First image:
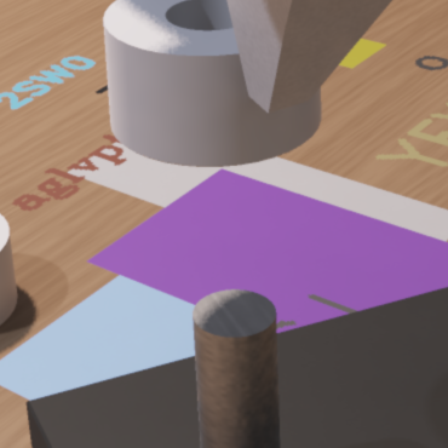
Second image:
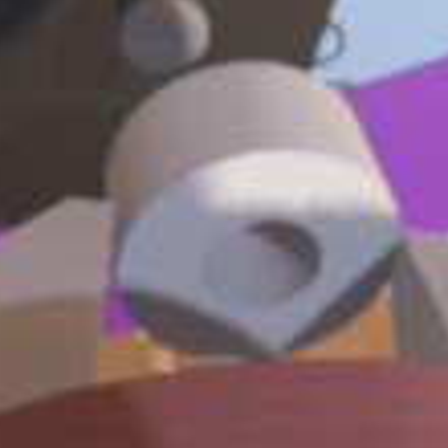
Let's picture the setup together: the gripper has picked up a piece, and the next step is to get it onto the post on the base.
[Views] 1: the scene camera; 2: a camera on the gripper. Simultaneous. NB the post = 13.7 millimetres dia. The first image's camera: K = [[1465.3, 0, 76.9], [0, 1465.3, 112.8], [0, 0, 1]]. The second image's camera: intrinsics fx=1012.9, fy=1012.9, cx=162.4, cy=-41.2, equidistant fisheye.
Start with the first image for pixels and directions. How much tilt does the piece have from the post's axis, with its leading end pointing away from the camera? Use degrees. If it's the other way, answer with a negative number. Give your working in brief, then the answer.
If it were straight, the piece would be seen about 63° from end-on
It's seen about 64° from end-on
Its tail end leans 64 - 63 = 1° farther from the camera, so its leading end points closer to the camera
Final answer: -1
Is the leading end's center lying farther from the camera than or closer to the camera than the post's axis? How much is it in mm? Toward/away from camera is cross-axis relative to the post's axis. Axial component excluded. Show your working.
The first image: leading end at (215, 119), post at (234, 312)
The second image: leading end at (235, 170), post at (163, 35)
Let g be the gap along the axis, d the offset away from the first image's camera, and s the offset to the right in the first image
s ≈ -1.6 mm
In the first image it looks 30.4 mm out along the axis: 0.82 g + 0.57 d = 30.4
In the second image it looks 5.6 mm across the axis (right is positive): 0.7 d - 0.72 s = 5.6
Solving: g = 32.7 mm, d = 6.4 mm
Final answer: 6.4 mm farther
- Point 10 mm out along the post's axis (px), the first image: (232, 261)
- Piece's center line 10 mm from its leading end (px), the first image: (213, 61)
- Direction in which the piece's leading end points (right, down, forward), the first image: [0.07, 0.90, 0.42]
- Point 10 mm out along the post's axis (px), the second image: (170, 68)
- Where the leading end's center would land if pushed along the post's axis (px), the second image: (202, 46)
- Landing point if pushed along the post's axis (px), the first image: (223, 291)
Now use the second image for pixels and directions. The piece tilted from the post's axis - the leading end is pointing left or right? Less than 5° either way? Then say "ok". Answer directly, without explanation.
ok
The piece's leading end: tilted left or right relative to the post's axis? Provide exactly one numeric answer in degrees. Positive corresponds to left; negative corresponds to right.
0
